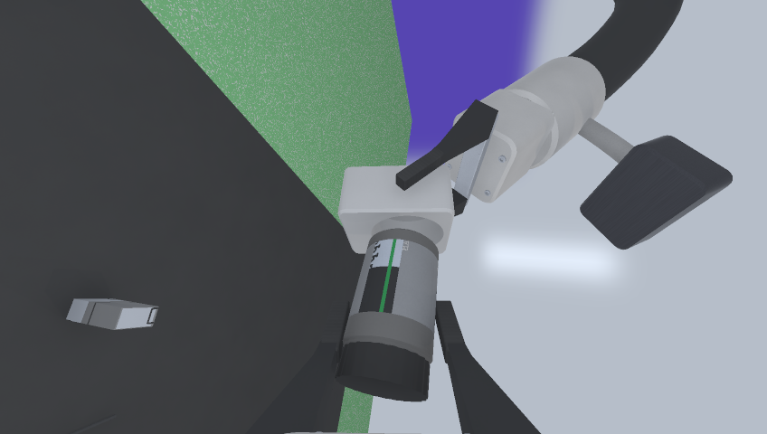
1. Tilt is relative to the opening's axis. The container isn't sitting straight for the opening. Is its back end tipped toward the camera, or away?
Toward
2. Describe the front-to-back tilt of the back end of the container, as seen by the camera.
Leaning toward the camera
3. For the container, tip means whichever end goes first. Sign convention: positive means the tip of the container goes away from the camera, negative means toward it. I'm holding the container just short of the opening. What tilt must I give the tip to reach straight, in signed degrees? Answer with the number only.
-9
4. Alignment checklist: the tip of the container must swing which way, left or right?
left
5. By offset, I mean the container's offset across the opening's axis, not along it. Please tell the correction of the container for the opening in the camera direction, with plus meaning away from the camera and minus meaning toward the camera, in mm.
+6.1 mm
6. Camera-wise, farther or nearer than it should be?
Nearer
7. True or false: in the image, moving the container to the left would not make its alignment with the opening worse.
False
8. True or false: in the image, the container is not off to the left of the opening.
False
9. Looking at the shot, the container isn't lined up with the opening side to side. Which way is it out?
Left
